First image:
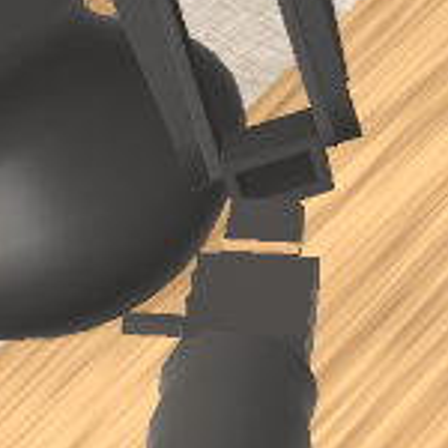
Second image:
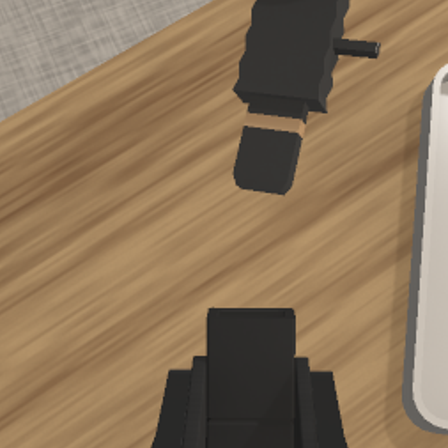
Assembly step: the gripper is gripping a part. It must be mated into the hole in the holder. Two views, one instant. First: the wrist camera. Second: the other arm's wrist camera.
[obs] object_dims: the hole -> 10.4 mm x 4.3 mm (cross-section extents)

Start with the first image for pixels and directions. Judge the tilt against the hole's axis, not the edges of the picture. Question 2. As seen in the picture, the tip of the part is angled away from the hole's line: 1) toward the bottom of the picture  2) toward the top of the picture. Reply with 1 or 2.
2

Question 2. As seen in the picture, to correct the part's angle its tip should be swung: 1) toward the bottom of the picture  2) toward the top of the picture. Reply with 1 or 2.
1

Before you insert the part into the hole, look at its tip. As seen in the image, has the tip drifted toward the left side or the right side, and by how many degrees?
The right side, 6 degrees

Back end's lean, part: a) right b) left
b

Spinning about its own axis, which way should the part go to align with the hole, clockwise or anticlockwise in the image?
It should go anticlockwise.

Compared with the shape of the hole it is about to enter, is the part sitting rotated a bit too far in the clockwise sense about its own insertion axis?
Yes

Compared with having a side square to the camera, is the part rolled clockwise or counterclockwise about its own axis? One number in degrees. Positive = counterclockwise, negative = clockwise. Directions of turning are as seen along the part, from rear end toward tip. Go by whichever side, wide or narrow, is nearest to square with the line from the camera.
8

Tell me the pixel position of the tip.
(269, 208)

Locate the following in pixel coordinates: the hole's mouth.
(277, 178)

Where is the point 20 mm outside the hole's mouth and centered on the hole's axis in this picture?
(280, 211)

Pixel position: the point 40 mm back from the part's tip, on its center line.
(233, 415)

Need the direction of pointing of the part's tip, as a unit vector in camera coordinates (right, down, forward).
[0.12, -0.55, 0.82]

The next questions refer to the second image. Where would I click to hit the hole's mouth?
(251, 313)

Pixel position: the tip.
(260, 190)

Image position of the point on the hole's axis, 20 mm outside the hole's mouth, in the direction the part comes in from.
(252, 187)

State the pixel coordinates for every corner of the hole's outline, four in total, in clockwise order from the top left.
(219, 309), (283, 310), (284, 316), (218, 315)

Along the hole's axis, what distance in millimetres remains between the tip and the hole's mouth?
20 mm

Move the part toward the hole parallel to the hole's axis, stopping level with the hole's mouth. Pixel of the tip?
(258, 314)

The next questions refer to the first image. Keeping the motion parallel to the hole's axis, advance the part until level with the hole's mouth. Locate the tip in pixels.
(267, 175)

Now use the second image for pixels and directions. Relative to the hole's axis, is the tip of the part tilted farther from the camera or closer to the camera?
Closer

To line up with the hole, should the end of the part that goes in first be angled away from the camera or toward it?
away
